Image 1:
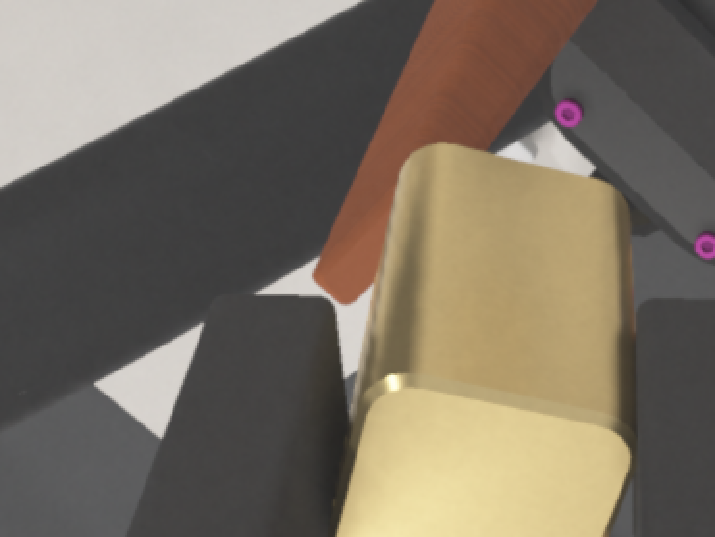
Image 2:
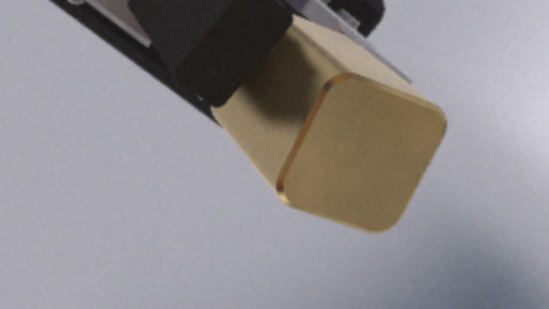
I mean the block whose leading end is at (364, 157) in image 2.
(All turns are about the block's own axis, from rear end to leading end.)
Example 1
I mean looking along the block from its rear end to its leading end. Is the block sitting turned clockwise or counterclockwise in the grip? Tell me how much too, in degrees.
clockwise, 16°
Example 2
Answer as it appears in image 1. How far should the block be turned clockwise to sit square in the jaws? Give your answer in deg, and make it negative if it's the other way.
-16
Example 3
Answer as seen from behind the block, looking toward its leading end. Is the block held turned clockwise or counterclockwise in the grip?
clockwise
